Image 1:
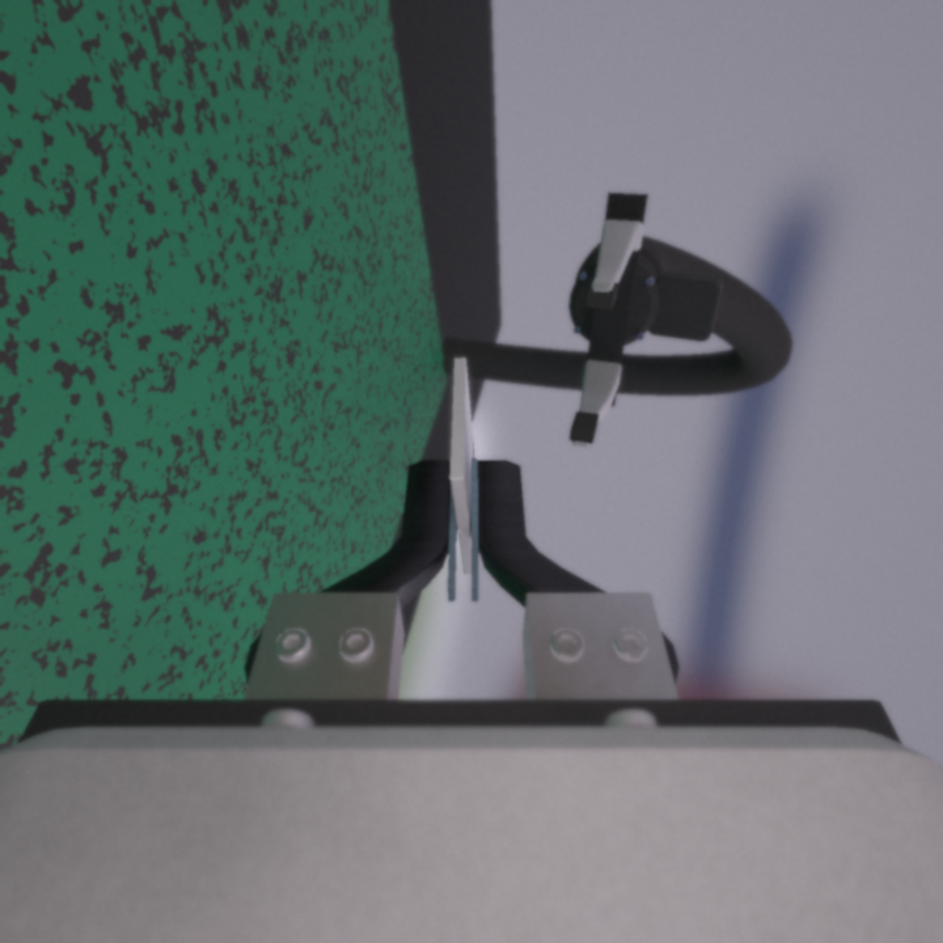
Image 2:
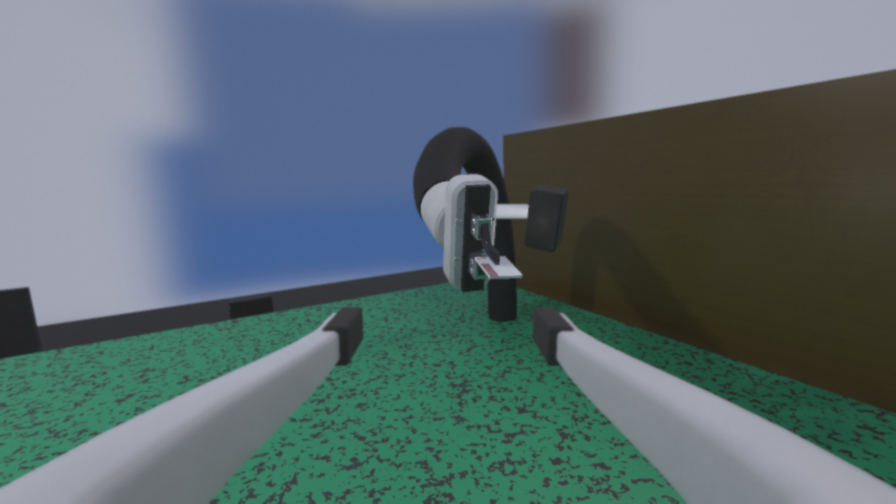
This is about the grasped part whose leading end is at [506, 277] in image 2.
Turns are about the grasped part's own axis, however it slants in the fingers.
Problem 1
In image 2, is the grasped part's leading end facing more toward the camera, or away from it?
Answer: Toward
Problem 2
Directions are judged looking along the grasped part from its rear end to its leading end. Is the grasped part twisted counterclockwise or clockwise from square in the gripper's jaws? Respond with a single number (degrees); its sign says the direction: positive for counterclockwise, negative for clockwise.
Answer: 4
